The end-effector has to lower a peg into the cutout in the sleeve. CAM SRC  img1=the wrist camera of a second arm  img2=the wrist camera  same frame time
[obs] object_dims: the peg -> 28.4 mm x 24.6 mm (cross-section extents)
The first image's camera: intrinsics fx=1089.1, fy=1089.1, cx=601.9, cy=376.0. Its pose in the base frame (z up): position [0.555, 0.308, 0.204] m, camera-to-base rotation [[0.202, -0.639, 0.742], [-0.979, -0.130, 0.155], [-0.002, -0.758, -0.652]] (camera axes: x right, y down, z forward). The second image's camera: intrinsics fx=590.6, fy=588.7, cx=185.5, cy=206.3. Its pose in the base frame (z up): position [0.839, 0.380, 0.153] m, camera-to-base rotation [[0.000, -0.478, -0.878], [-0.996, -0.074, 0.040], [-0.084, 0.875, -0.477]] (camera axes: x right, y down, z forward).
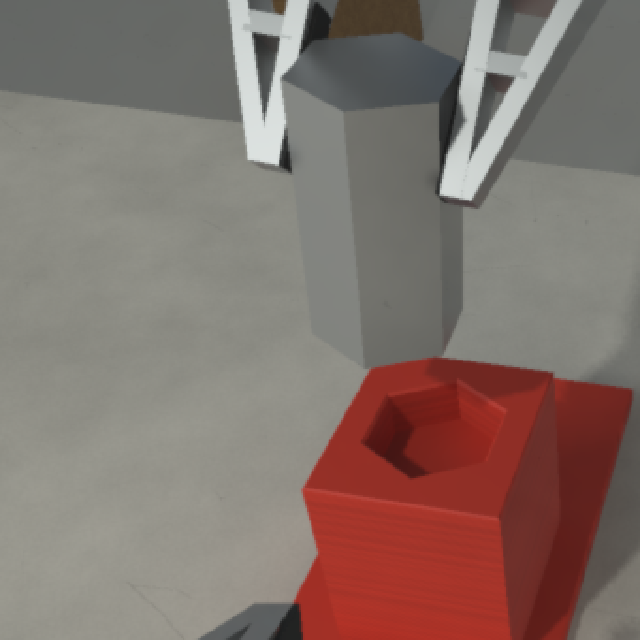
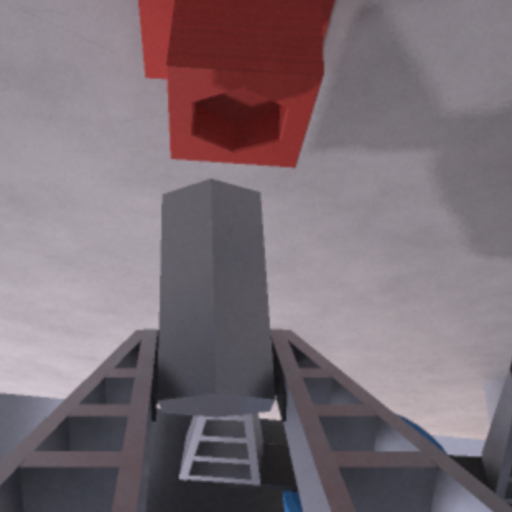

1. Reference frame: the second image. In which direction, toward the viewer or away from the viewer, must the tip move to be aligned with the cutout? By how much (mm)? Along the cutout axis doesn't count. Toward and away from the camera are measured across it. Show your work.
The second image: tip at (211, 206), cutout at (238, 122)
The first image: tip at (389, 320), cutout at (435, 426)
Let g be the gap along the axis, d the offset away from the second image's camera, and s the offset to the right in the second image
s ≈ -5.7 mm
In the second image it looks 22.0 mm out along the axis: 0.8 g + 0.6 d + 0.01 s = 22.0
In the first image it looks 20.7 mm out along the axis: 0.74 g - 0.63 d - 0.26 s = 20.7
Solving: g = 26.8 mm, d = 1.0 mm
So: 1.0 mm toward
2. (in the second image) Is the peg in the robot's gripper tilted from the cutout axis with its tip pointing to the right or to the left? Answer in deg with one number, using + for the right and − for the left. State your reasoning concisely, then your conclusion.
Tip at (211, 206)
30 mm back along its center line: (214, 318)
If it were straight, that would be at (203, 318)
The difference has a component of 10.7 px to the right
At about 4.26 px/mm, that's 10.7 / 4.26 = 2.5 mm
Its tail end leans asin(2.5 / 30) = 5° that way, so its tip points to the left
So: -5
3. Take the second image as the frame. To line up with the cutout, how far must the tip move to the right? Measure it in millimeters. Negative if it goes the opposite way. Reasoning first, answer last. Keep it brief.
Tip at (211, 206), cutout at (238, 122)
Gap along the axis ≈ 26.9 mm
Pushed straight in, it lands at (217, 123)
Its miss has a component of 20.5 px to the left
Scale that way ≈ 3.58 px/mm
Offset = 20.5 / 3.58 = 5.7 mm
So: +5.7
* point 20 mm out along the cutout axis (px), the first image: (424, 349)
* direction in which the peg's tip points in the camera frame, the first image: [-0.08, 0.75, 0.66]
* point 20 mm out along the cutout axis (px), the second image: (234, 183)
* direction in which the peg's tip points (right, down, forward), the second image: [0.00, -0.88, 0.48]
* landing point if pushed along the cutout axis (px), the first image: (406, 425)
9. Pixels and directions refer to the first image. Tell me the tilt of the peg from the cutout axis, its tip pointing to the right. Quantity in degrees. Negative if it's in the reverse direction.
-4
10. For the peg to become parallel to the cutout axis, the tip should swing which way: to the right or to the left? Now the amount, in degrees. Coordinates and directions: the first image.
4° right
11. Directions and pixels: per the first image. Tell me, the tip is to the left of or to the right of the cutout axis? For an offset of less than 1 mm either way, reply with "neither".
left
